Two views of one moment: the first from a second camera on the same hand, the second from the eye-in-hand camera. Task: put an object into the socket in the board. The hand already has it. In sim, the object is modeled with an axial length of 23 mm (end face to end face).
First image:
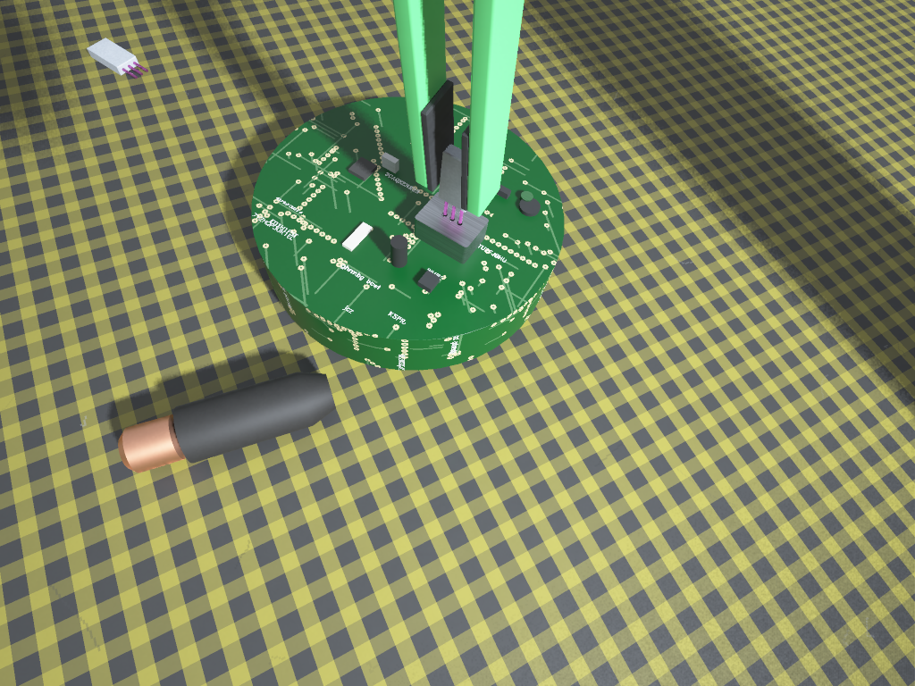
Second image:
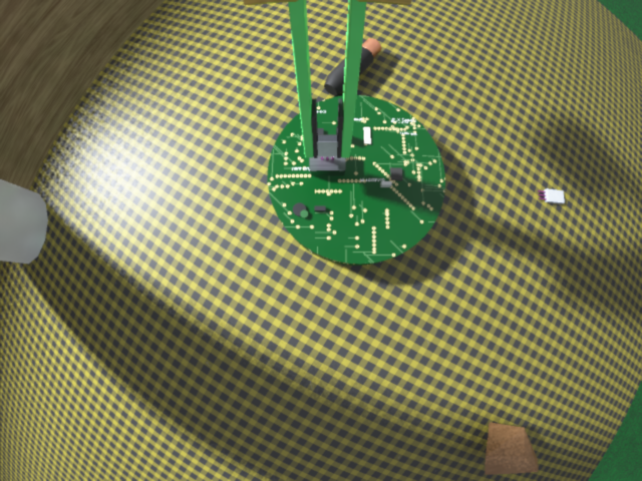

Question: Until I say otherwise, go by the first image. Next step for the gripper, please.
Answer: It's lined up and straight, so push it straight in.
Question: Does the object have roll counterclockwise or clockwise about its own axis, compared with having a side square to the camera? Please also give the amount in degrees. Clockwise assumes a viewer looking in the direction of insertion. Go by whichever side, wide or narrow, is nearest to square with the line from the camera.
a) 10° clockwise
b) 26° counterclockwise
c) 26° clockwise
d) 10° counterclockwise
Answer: c
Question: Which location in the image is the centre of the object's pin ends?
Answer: [452, 218]
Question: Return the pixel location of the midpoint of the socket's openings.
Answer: [452, 218]
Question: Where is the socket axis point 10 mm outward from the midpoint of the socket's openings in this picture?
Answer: [455, 194]
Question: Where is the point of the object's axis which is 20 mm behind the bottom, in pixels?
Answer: [460, 165]
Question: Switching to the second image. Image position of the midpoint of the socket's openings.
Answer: [327, 158]
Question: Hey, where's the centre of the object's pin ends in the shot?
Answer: [327, 158]
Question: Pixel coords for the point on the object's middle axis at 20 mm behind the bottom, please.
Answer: [327, 141]
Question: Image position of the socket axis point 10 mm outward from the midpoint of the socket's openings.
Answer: [327, 150]
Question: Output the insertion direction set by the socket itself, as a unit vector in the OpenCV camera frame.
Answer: [0.00, 0.12, 0.99]
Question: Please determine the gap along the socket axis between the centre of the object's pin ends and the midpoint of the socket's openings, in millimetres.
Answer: 0.2 mm
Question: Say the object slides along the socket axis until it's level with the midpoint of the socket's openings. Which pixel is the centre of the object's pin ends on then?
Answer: [327, 158]
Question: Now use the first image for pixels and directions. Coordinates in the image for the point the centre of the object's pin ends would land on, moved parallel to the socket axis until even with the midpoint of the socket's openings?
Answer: [452, 218]
